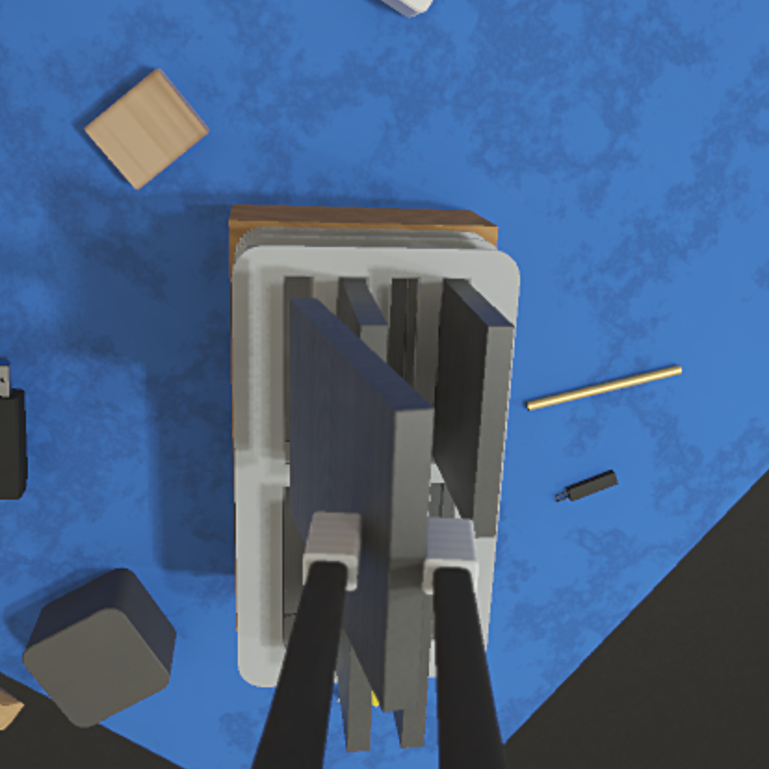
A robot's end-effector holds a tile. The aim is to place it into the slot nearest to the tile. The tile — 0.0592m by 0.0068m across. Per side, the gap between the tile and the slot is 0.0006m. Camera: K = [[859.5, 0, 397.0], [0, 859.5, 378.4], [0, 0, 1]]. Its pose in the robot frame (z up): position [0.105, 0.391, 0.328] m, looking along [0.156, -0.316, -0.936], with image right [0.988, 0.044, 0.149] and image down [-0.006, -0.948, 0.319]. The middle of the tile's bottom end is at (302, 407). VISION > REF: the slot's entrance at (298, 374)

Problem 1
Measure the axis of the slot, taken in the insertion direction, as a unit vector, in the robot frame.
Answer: [0.00, 0.00, -1.00]
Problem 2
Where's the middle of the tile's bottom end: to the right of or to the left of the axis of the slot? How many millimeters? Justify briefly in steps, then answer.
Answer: Leading end at (302, 407), slot at (298, 374)
Gap along the axis ≈ 36.7 mm
Pushed straight in, it lands at (296, 365)
Its miss has a component of 0.7 px to the left
Scale that way ≈ 3.3 px/mm
Offset = 0.7 / 3.3 = 0.2 mm
Answer: left, 0.2 mm
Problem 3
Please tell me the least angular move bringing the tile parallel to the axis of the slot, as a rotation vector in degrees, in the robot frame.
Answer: [1, -10, 0]
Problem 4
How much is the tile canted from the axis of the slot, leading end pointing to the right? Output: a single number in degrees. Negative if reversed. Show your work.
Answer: Leading end at (302, 407)
50 mm back along its center line: (352, 485)
If it were straight, that would be at (312, 490)
The difference has a component of 40.4 px to the right
At about 4.75 px/mm, that's 40.4 / 4.75 = 8.5 mm
Its back end leans asin(8.5 / 50) = 10° that way, so its leading end points to the left
Answer: -10
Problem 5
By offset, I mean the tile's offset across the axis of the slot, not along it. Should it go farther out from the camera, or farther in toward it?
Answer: Farther out from the camera, 3.1 mm.
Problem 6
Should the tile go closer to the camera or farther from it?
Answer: Farther
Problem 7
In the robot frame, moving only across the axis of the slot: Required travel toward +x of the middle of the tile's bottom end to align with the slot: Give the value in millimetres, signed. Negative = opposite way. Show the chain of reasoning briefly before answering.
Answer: Move to the right ≈ 0.2 mm, along [0.99, 0.13, 0.00]
Move further from the camera ≈ 3.1 mm, along [0.13, -0.99, 0.00]
x: 0.2 × 0.99 + 3.1 × 0.13 = 0.6 mm
Answer: 0.6
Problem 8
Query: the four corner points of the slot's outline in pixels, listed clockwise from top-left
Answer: (285, 277), (313, 277), (310, 465), (284, 465)
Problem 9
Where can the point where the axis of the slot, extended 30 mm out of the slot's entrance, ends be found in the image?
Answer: (303, 409)
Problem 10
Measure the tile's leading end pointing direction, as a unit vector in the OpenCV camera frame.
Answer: [-0.32, -0.30, 0.90]
